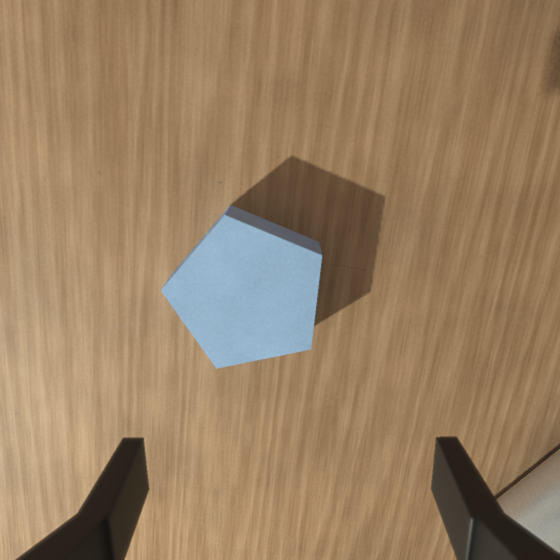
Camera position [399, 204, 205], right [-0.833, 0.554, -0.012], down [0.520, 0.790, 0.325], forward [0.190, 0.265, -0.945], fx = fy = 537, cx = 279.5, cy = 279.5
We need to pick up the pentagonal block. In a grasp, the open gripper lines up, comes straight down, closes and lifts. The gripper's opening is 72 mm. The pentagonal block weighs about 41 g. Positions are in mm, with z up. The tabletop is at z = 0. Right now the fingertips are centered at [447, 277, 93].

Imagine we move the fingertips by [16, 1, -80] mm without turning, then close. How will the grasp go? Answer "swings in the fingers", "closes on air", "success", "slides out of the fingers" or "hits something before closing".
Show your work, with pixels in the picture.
Open fingertips: [165, 353] and [346, 353]
Their height above the table: 13 mm
Way in: clear.
The fingers overlap it by 6 mm from their tips.
Width at the pads: 43 mm
Once gripped, the pads press on it about 20° from head-on.
Weight: about 41 g
Center of mass: [248, 289], 23 mm horizontally from the middle of where it's gripped
The pads can hold that.
Answer: success

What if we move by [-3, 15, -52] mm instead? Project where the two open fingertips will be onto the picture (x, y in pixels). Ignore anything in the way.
[216, 394] and [423, 393]

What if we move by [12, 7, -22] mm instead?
[147, 449] and [389, 449]

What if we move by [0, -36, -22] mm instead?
[84, 318] and [348, 316]

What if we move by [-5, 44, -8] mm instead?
[264, 543] and [516, 543]

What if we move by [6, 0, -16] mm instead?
[144, 436] and [399, 436]

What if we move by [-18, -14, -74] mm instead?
[209, 285] and [405, 284]

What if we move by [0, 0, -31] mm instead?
[171, 398] and [407, 398]
